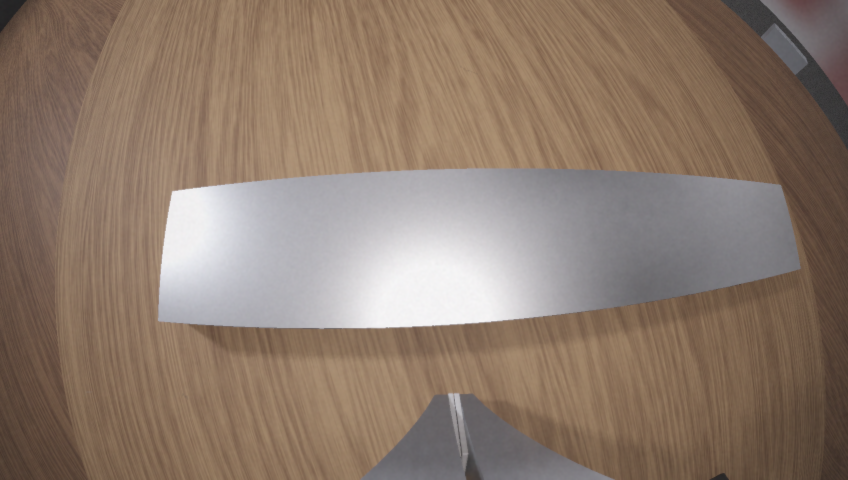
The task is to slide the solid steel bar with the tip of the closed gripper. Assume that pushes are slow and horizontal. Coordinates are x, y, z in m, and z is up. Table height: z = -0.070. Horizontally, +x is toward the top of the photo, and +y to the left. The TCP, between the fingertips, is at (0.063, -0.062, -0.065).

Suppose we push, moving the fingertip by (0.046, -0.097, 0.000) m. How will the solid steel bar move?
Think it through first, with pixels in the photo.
The push goes from (452, 404) to (700, 242).
In the photo, it goes mostly right.
The center of mass is at (577, 242). Projected to the push's height, it's at (572, 245).
The push's line passes below the center of mass.
Pushing right, below the center of mass, turns it counterclockwise.
Answer: It slides, and turns counterclockwise by about 10° (seen from above).
